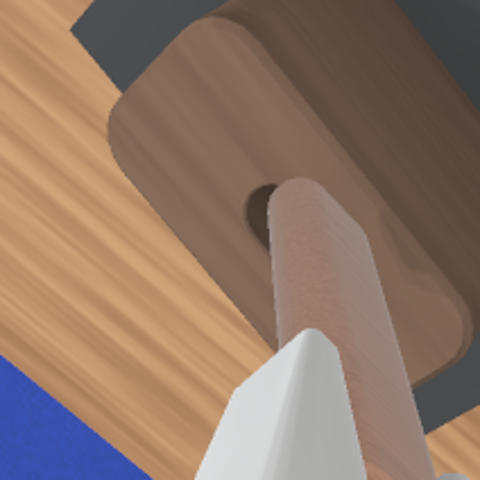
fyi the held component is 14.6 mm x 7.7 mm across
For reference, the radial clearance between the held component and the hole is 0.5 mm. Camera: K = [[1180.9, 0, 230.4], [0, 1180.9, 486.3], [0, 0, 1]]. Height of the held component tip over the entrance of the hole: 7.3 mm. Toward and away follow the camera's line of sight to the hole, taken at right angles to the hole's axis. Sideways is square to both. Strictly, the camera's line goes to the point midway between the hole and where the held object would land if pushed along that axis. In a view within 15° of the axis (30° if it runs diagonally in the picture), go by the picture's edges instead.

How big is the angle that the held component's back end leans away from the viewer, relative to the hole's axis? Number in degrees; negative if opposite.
-20

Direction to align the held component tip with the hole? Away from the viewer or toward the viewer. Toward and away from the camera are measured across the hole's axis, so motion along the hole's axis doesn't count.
Away

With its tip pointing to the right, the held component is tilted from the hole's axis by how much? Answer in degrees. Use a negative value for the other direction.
-16

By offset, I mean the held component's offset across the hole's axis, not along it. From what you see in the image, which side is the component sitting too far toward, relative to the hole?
The right

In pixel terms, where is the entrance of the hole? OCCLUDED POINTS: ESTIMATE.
(292, 238)

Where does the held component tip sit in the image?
(318, 227)

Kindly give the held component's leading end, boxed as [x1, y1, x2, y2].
[267, 177, 367, 276]

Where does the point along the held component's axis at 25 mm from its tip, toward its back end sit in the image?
(333, 307)

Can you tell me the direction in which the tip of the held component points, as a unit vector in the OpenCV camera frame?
[0.00, -0.52, 0.85]

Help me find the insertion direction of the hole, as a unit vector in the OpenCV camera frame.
[0.42, -0.55, 0.73]

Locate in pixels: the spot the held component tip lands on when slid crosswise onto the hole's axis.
(270, 260)

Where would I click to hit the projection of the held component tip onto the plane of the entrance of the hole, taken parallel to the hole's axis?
(339, 205)

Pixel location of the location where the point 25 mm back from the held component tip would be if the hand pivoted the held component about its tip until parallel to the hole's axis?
(232, 318)
